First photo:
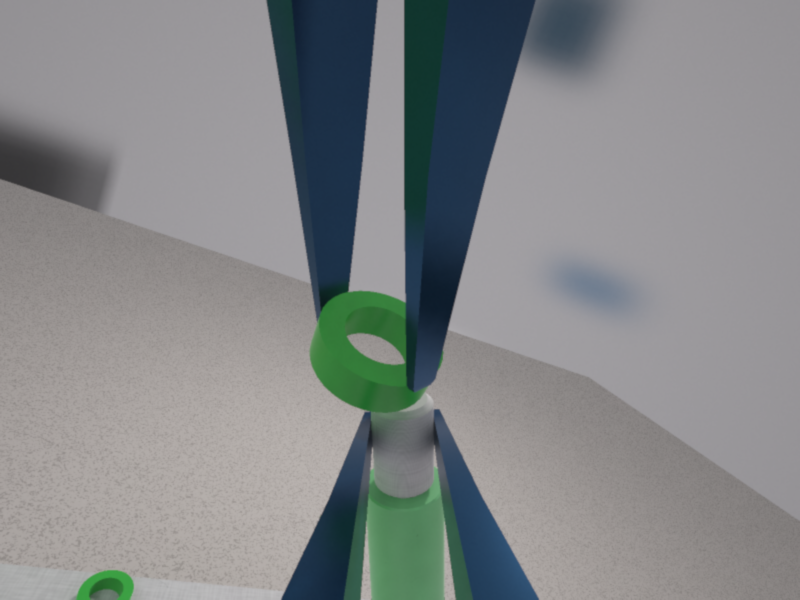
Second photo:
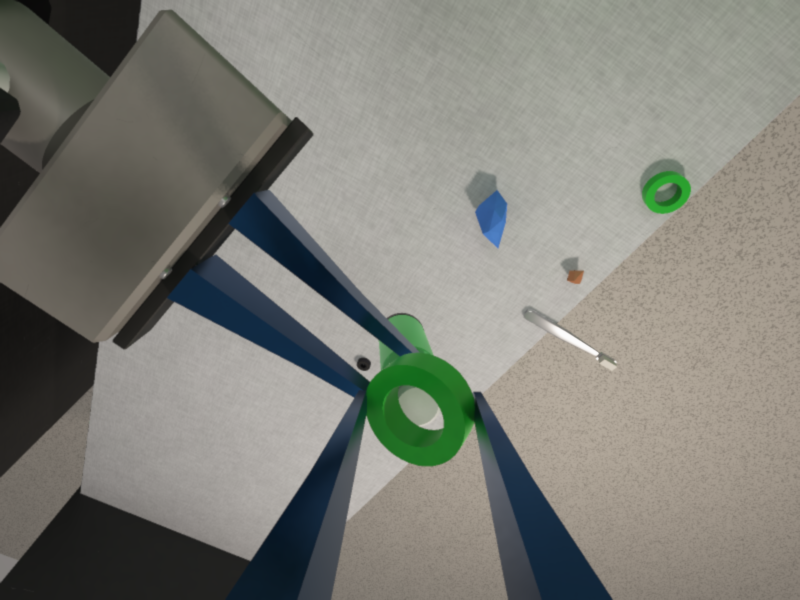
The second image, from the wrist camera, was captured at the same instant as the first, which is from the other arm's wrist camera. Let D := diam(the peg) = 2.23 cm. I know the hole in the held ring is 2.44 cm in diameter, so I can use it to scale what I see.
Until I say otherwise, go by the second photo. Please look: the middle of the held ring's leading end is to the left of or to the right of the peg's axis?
right

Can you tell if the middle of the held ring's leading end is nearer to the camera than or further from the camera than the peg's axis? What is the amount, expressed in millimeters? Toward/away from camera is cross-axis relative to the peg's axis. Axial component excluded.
11.4 mm nearer

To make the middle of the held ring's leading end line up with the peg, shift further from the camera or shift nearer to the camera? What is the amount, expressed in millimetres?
11.4 mm further

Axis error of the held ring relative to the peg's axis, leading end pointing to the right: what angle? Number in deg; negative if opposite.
30

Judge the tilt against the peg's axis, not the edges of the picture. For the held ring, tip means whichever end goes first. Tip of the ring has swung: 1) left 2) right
2

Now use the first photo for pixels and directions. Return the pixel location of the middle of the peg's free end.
[401, 398]

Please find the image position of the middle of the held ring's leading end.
[370, 360]

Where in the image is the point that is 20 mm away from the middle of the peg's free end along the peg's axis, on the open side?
[400, 344]

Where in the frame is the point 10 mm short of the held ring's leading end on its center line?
[380, 339]

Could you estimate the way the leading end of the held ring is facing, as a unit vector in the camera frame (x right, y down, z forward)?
[-0.34, 0.74, 0.58]

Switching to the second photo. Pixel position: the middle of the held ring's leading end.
[426, 401]

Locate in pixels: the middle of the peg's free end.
[417, 406]

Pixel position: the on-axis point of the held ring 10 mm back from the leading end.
[415, 413]

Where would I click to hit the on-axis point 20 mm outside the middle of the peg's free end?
[423, 432]

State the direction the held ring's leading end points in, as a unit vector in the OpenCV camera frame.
[0.45, -0.24, 0.86]

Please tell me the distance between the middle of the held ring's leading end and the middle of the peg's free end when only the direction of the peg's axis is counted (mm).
17.7

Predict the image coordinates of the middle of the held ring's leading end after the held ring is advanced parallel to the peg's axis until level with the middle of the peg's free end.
[420, 381]

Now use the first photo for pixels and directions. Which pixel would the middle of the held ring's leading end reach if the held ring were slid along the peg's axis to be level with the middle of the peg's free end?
[373, 409]
